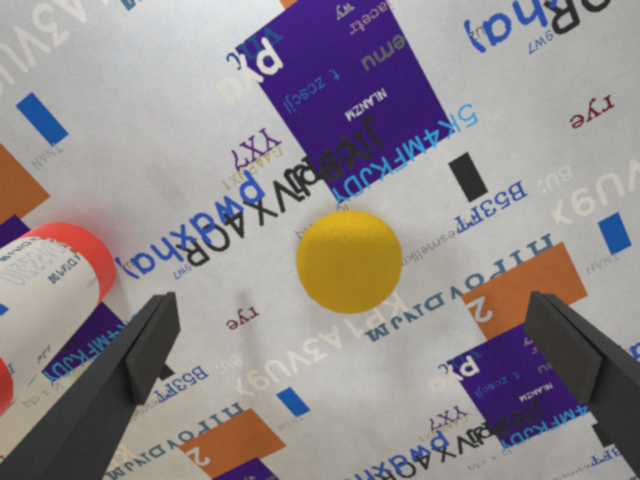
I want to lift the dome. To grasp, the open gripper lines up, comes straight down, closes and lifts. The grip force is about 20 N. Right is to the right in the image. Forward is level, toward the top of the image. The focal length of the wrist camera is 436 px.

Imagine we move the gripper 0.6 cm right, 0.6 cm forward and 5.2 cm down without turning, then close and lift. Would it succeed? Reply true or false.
false
